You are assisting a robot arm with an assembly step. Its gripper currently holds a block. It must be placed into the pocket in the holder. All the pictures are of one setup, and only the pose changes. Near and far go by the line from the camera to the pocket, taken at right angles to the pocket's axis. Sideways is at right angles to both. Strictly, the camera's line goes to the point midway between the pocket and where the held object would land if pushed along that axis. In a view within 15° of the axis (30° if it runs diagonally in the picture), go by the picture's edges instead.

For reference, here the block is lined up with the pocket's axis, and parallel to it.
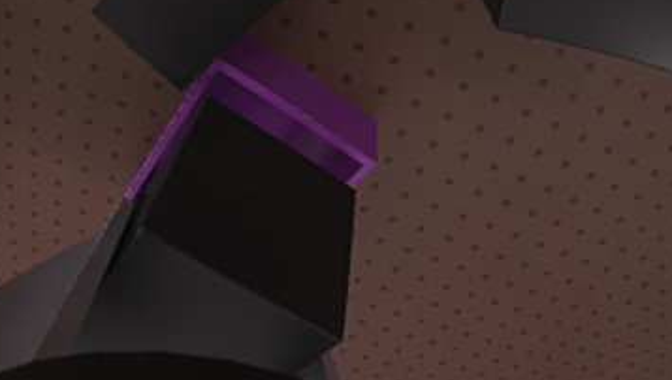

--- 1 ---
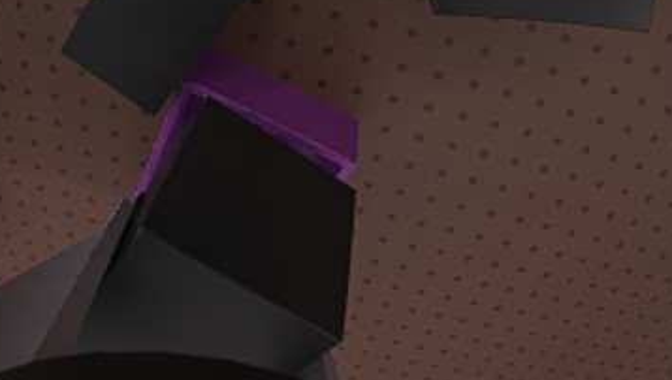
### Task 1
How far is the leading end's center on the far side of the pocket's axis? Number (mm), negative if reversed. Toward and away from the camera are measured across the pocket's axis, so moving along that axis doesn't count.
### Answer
-6.4

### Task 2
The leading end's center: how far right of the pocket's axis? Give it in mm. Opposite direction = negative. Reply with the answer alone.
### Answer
1.1

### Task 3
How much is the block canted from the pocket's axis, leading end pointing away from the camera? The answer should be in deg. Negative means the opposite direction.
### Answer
0.0
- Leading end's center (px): (223, 215)

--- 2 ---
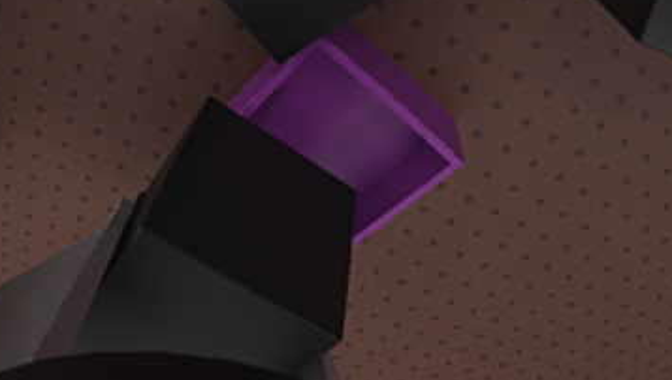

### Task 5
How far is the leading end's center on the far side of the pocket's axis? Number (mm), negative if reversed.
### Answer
13.3

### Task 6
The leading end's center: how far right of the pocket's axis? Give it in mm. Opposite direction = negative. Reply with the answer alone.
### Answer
-17.5

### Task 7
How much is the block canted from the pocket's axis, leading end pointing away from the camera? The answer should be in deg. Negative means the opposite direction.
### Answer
0.0
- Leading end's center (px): (224, 216)

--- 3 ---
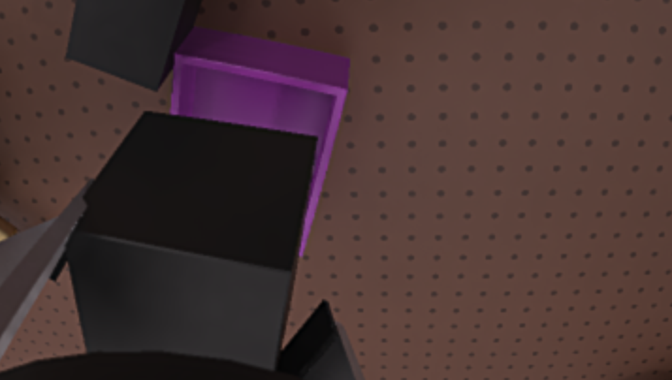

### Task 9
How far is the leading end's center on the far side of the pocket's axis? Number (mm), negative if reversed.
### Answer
-2.8

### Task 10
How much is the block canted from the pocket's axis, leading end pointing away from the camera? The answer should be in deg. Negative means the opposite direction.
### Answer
2.3
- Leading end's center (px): (224, 218)

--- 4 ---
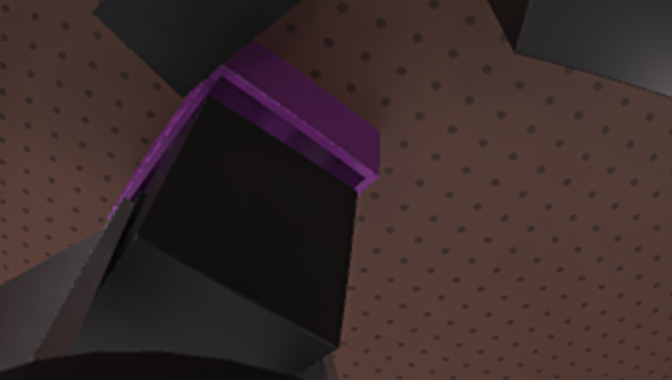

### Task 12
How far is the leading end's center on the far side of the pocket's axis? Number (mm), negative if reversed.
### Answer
-0.4

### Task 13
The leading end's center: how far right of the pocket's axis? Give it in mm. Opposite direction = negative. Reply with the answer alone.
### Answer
0.1

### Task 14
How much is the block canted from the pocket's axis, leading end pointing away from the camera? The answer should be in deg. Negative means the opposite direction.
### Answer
-1.2
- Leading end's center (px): (225, 214)

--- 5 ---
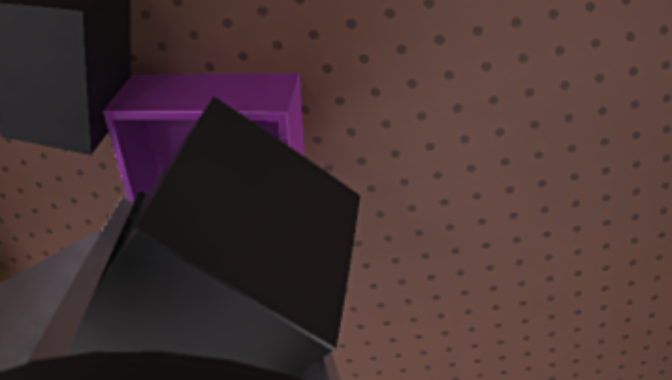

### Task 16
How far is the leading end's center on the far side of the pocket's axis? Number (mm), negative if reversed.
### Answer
-8.1

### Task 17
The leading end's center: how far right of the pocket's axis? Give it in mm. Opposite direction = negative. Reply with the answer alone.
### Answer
5.3

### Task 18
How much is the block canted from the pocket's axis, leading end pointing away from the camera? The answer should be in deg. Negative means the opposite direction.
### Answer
-0.7
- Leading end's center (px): (228, 216)

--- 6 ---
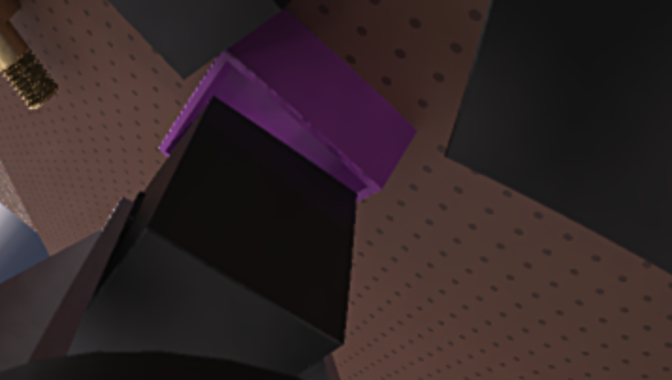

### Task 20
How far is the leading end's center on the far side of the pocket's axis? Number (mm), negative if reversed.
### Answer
0.2

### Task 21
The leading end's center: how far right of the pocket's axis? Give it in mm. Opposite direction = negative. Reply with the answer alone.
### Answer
2.6

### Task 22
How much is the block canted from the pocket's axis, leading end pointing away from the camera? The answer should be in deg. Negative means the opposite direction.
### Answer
26.3
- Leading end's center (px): (223, 215)

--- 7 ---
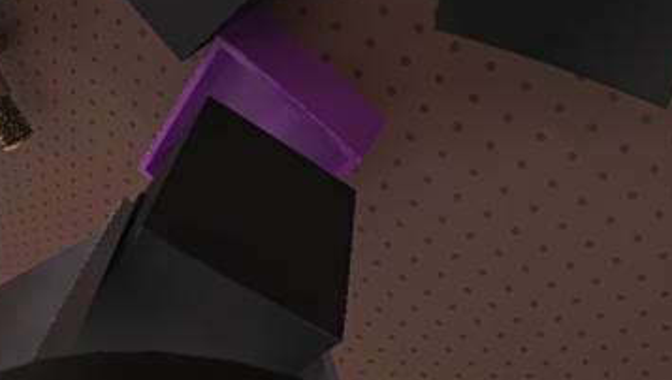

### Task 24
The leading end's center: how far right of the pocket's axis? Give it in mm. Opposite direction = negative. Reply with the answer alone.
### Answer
7.5

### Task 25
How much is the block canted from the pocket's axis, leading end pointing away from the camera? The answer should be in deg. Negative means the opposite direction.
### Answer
11.1
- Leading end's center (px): (223, 215)
